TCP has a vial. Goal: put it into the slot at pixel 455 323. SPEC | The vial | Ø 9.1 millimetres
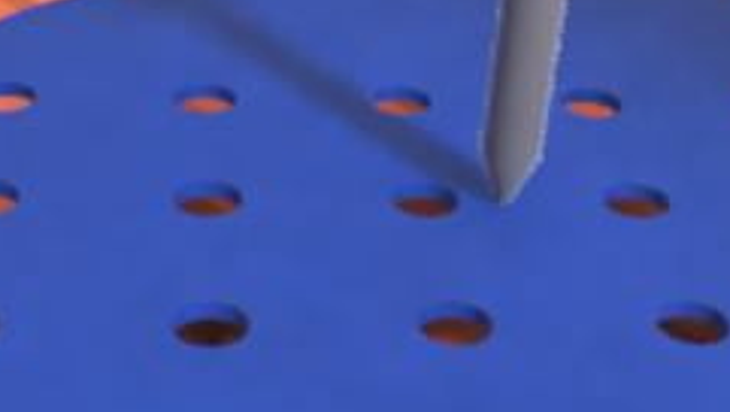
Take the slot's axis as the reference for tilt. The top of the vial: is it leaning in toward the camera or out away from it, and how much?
In toward the camera, 2.2 degrees
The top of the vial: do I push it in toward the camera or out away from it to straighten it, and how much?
Out away from the camera, 2.2 degrees
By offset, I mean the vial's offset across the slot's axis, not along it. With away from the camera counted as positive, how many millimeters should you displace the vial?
-33 mm
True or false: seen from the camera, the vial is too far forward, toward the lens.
False
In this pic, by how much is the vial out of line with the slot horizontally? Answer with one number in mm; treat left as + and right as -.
-4 mm
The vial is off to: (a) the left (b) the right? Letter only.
b
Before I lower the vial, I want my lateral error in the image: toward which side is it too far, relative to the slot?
The right.
